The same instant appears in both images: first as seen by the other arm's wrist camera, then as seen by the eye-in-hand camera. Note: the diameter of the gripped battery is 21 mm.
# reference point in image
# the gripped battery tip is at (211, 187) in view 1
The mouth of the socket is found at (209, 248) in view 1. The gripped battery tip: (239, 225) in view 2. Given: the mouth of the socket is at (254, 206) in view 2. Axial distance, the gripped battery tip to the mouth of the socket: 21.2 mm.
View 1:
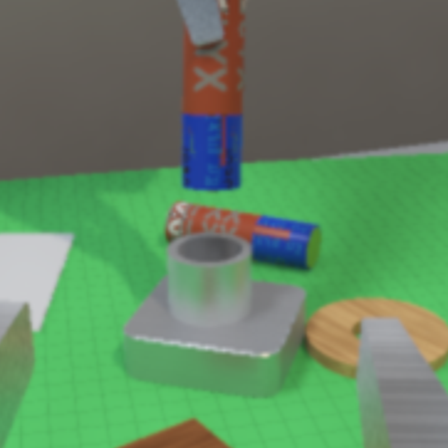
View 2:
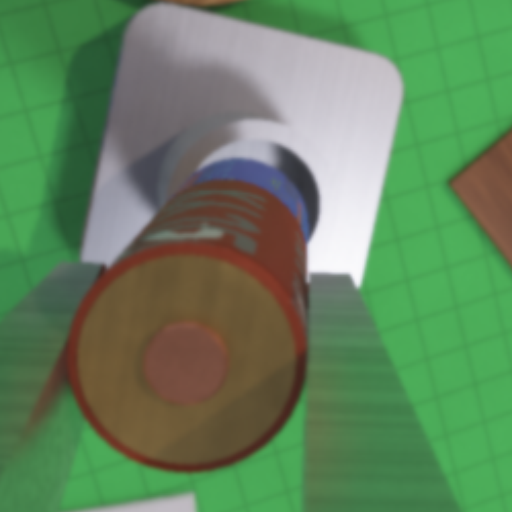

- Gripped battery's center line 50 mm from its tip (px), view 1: (213, 44)
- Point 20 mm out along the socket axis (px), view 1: (208, 195)
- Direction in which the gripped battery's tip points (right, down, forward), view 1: [-0.03, 0.97, 0.22]
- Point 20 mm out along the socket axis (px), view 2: (273, 226)
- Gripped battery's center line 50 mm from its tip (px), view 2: (208, 305)
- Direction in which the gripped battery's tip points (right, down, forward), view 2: [-0.06, -0.15, 0.99]
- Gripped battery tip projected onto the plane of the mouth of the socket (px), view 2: (222, 205)
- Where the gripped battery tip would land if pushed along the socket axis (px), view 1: (211, 242)
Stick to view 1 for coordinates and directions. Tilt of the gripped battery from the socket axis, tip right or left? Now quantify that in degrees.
Left, 1 degree
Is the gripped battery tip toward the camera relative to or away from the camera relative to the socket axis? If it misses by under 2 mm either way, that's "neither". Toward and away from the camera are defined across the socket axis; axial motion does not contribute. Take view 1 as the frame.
Away
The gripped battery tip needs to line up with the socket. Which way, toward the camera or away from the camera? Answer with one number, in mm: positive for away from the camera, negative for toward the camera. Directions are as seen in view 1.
-5
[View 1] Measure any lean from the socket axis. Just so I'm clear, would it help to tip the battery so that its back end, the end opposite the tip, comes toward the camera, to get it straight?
Yes
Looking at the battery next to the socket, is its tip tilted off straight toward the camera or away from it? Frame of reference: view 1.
Its tip is tilted off toward the camera.
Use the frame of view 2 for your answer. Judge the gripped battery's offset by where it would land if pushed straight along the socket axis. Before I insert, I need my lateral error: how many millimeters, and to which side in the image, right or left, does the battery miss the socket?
5 mm, left
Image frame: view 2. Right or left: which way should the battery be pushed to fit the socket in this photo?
It should be pushed to the right.
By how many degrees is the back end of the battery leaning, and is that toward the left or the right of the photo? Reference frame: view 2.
11°, toward the left.
